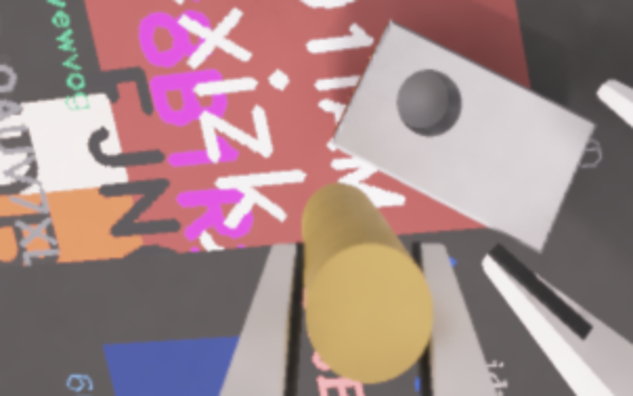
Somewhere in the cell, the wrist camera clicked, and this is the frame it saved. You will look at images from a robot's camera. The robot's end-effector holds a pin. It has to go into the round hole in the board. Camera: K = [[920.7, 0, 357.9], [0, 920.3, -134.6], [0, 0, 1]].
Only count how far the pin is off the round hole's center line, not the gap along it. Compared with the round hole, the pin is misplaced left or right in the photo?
Left
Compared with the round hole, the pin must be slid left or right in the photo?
Right
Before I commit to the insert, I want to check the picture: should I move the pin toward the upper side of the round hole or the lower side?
Move it toward the upper side in the picture.
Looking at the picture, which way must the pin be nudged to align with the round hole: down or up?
Up
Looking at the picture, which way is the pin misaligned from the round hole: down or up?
Down
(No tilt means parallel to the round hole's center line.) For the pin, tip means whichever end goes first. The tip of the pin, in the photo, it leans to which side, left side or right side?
left
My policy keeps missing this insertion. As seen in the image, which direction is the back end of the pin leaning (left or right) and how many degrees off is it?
Right, 4 degrees
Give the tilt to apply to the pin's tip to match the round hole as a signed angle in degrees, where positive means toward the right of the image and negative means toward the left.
+4°
